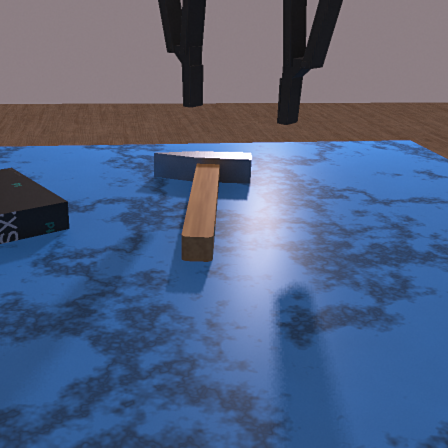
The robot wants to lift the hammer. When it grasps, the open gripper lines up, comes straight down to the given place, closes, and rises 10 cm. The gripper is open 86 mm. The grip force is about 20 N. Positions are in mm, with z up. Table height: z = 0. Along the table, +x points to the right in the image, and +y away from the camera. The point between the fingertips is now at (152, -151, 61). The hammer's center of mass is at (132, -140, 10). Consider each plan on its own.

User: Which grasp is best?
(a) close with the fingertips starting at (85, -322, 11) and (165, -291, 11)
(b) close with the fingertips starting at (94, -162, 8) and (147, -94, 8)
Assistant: (b)
